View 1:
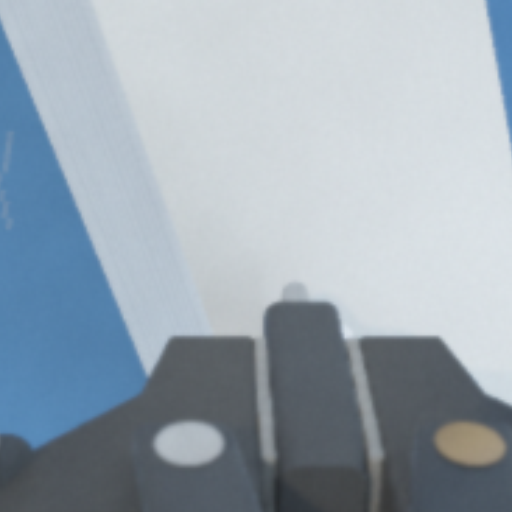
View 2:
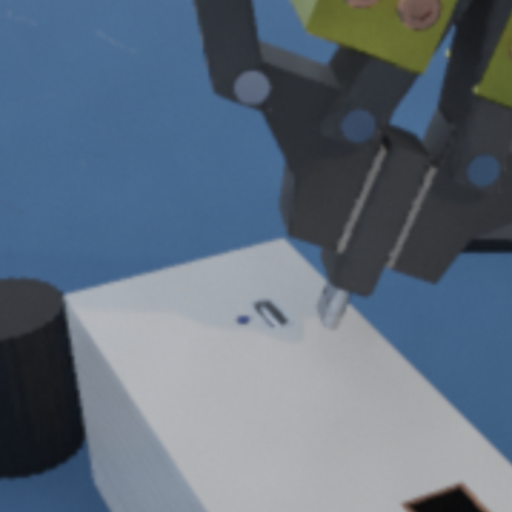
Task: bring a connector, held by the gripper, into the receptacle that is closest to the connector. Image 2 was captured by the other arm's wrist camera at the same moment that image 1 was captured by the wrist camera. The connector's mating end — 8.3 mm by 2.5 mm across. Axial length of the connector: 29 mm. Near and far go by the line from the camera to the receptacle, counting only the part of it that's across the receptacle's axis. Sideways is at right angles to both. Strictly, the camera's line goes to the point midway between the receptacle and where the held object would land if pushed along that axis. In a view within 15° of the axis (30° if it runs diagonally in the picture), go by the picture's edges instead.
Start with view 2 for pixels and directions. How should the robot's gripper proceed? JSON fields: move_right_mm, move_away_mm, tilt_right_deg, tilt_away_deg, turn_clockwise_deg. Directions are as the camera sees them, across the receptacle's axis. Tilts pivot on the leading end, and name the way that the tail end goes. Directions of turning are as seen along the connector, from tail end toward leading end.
{"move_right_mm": -8.1, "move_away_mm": 8.5, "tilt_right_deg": -26, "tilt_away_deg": -7, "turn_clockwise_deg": -17}
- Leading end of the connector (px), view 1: [293, 318]
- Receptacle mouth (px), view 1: [339, 369]
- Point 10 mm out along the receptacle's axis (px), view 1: [396, 413]
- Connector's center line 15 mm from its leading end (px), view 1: [305, 412]
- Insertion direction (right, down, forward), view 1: [-0.45, -0.35, 0.83]
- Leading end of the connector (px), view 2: [326, 318]
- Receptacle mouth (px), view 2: [270, 313]
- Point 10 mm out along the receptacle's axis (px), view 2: [265, 255]
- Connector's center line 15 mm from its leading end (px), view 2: [365, 227]
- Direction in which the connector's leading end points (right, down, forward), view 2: [-0.40, 0.88, 0.27]
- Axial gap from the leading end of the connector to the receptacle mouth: 0.33 cm
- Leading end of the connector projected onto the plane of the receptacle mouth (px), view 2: [327, 337]
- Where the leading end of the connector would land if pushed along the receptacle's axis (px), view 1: [276, 305]
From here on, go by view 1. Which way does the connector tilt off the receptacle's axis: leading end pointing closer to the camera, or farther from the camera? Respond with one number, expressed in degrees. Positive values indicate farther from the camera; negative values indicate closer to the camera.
16
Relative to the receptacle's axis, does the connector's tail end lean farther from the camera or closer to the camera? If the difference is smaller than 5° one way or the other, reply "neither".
Closer
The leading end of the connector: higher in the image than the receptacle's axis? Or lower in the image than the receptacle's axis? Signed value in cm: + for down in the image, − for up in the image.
-0.12
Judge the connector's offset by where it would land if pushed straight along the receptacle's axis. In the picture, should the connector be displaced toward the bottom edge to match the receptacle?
Yes
